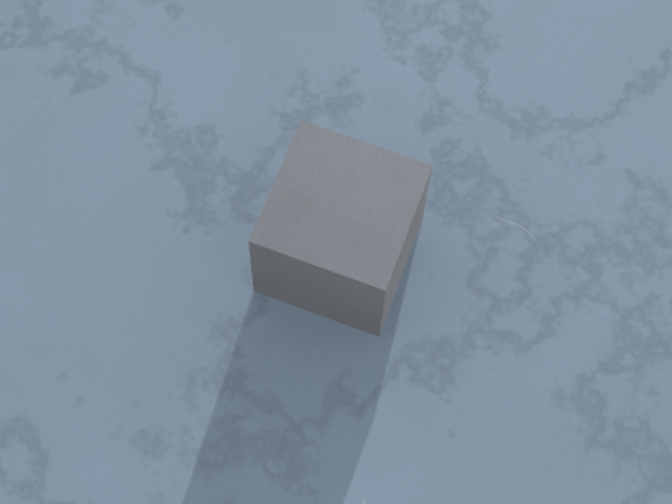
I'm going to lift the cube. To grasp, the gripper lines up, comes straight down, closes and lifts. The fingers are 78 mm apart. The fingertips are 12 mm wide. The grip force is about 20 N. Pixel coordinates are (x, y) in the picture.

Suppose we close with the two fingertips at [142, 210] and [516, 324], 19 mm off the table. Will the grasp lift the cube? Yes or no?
Yes
